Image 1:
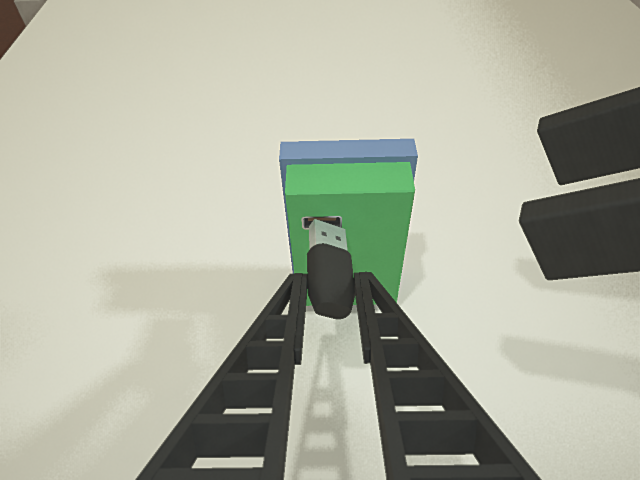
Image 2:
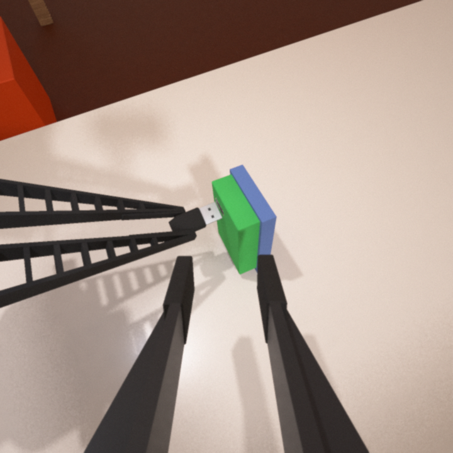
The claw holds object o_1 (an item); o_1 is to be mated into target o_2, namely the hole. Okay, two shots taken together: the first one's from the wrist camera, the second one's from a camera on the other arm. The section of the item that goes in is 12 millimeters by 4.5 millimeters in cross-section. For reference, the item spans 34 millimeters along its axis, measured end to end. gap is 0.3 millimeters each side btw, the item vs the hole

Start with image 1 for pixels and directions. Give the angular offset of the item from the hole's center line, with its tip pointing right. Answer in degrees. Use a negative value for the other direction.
-2
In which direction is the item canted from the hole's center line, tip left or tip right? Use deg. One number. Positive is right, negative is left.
-2
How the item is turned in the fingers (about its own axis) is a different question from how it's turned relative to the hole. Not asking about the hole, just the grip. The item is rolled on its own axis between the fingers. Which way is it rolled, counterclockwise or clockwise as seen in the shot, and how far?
Clockwise, 29°
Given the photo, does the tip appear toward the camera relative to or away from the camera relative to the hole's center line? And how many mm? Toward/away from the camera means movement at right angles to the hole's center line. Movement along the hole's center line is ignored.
0.8 mm away
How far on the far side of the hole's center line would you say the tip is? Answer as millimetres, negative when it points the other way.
0.8
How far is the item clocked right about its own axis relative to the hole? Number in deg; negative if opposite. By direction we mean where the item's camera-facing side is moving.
29
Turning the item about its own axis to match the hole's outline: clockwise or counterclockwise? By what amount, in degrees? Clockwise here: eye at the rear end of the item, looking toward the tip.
29° counterclockwise
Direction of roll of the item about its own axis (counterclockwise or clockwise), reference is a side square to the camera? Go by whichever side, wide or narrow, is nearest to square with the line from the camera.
Clockwise
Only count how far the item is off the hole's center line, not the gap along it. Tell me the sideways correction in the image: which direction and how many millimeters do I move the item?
Left, 1.7 mm
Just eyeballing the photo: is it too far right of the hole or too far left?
It's too far right.
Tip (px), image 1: (327, 227)
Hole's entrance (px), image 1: (322, 222)
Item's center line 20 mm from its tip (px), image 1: (330, 274)
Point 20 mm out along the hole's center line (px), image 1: (322, 268)
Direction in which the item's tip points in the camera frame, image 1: [-0.04, -0.75, 0.66]
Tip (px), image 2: (218, 210)
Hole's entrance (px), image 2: (219, 206)
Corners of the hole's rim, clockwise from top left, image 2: (215, 197), (223, 211), (223, 215), (216, 202)
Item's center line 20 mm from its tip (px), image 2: (190, 221)
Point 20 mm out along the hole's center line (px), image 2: (191, 217)
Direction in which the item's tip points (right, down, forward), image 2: [0.90, -0.39, 0.21]
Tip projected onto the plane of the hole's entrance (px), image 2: (220, 209)
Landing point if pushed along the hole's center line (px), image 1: (327, 224)
